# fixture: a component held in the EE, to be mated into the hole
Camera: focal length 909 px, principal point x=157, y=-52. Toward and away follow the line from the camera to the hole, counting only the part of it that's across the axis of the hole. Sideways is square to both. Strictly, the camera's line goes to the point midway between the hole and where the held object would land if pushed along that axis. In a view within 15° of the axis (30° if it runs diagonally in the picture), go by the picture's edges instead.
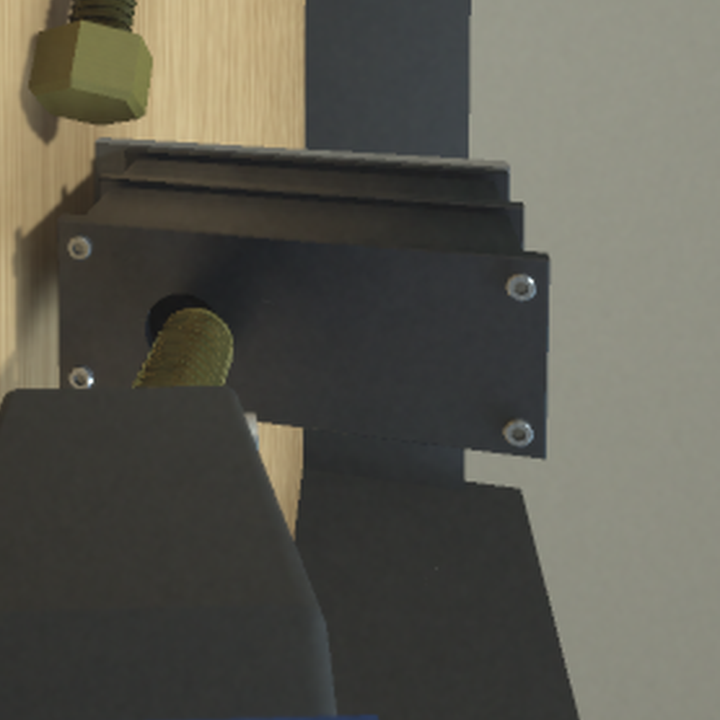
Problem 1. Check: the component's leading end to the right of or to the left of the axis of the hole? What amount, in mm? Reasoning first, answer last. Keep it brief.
Tip at x=197, y=343, hole at x=184, y=333
Gap along the axis ≈ 3.0 mm
Pushed straight in, it lands at x=200, y=336
Its miss has a component of 16.0 px to the right
Scale that way ≈ 4.81 px/mm
Offset = 16.0 / 4.81 = 3.3 mm
Answer: 3.3 mm right

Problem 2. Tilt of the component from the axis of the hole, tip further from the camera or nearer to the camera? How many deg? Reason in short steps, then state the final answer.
Tip at x=197, y=343
10 mm back along its center line: x=187, y=365
If it were straight, that would be at x=187, y=367
The difference has a component of 1.2 px nearer to the camera
At about 4.71 px/mm, that's 1.2 / 4.71 = 0.3 mm
Its tail end leans asin(0.3 / 10) = 2° that way, so its tip points further from the camera
Answer: 2° further

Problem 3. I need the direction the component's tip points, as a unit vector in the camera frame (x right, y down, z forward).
[0.23, -0.03, 0.97]

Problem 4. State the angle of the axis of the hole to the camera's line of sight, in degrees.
28

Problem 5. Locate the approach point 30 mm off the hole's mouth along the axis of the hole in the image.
x=150, y=410
